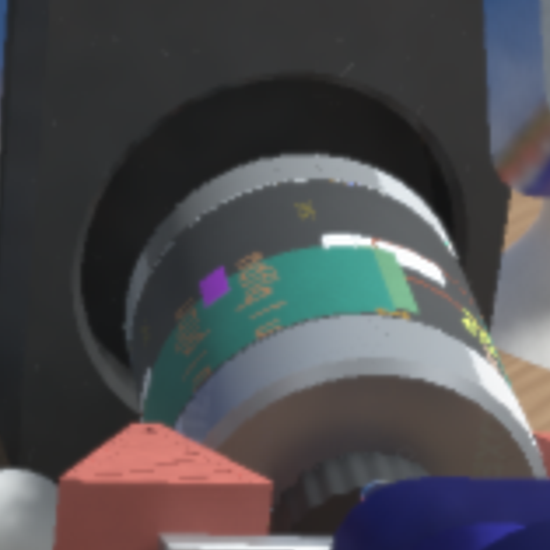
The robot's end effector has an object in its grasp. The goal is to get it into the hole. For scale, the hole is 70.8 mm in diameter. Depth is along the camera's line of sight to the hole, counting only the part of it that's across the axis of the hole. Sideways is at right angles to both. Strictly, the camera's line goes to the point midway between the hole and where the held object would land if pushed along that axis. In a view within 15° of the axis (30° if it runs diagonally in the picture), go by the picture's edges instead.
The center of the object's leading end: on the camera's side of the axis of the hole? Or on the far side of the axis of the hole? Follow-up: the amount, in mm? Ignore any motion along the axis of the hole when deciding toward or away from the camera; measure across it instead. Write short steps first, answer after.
Leading end at (290,307), hole at (270,264)
Gap along the axis ≈ 10.7 mm
Pushed straight in, it lands at (276,285)
Its miss has a component of 21.2 px away from the camera
Scale that way ≈ 4.74 px/mm
Offset = 21.2 / 4.74 = 4.5 mm
Final answer: Far side, 4.5 mm
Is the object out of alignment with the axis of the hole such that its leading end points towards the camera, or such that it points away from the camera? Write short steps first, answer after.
If it were straight, the object would be seen about 28° from end-on
It's seen about 25° from end-on
Its rear end leans 28 - 25 = 3° towards the camera, so its leading end points away from the camera
Final answer: Away
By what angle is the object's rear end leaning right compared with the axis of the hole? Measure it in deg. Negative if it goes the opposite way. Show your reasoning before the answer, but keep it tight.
Leading end at (290,307)
50 mm back along its center line: (325,423)
If it were straight, that would be at (359,424)
The difference has a component of 29.2 px left
At about 5.99 px/mm, that's 29.2 / 5.99 = 4.9 mm
Its rear end leans asin(4.9 / 50) = 6° that way, so its leading end points right
Final answer: -6
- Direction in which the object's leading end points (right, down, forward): [0.05, -0.53, 0.85]
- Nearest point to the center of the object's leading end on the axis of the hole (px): (283,286)
